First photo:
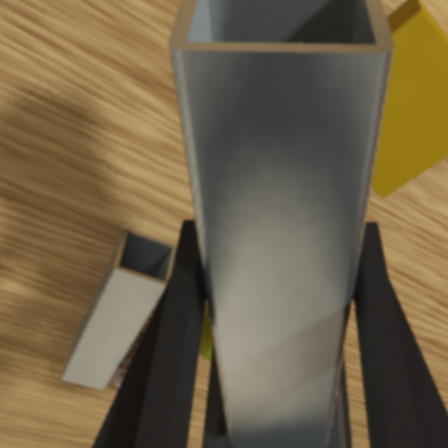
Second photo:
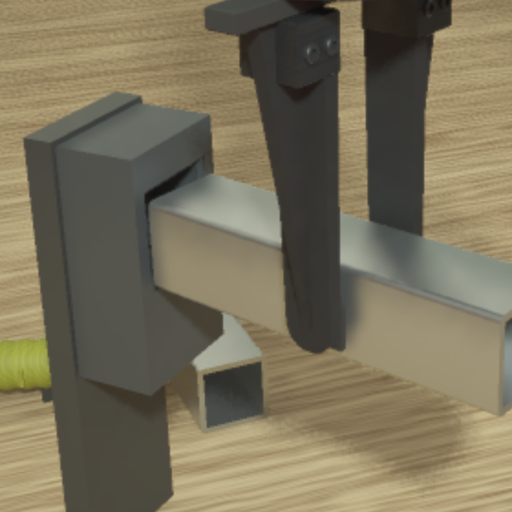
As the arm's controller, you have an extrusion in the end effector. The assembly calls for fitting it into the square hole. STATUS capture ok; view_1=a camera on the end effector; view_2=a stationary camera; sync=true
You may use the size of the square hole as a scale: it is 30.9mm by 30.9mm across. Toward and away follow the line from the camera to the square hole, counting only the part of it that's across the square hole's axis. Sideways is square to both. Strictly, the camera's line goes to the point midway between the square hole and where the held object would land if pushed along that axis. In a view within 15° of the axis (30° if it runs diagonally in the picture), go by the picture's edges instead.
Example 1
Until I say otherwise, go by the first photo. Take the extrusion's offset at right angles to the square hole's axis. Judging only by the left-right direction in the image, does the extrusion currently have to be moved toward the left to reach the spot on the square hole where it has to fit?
Yes
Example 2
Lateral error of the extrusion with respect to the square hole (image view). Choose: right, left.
Right
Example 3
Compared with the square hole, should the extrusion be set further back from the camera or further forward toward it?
Further back
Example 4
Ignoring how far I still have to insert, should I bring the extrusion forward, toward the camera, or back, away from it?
I should bring it back.
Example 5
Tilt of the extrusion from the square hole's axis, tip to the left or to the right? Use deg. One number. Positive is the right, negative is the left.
-10
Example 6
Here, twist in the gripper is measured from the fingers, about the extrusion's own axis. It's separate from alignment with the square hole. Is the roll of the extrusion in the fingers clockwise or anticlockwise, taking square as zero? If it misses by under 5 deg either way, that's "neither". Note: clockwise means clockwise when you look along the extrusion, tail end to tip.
neither
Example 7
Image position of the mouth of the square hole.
(269, 415)
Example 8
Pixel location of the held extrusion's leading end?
(279, 407)
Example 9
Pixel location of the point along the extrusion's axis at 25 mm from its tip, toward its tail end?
(279, 366)
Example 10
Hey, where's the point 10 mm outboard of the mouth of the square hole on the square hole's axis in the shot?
(263, 400)
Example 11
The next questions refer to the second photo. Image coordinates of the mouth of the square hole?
(178, 223)
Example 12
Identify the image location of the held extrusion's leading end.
(185, 230)
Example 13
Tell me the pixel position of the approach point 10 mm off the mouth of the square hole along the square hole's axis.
(205, 228)
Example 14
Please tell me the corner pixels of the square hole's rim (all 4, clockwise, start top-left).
(148, 196), (201, 162), (207, 248), (155, 285)
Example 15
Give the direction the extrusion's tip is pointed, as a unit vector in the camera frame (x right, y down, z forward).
[-0.78, -0.21, 0.60]
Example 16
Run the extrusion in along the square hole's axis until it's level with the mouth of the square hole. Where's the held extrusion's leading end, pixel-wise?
(171, 227)
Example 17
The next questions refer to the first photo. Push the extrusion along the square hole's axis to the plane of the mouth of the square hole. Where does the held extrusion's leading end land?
(282, 415)
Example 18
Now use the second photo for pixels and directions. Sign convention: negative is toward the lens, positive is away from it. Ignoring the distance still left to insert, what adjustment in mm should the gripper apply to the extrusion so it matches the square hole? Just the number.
4
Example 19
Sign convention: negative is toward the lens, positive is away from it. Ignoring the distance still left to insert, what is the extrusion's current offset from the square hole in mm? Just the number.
-4
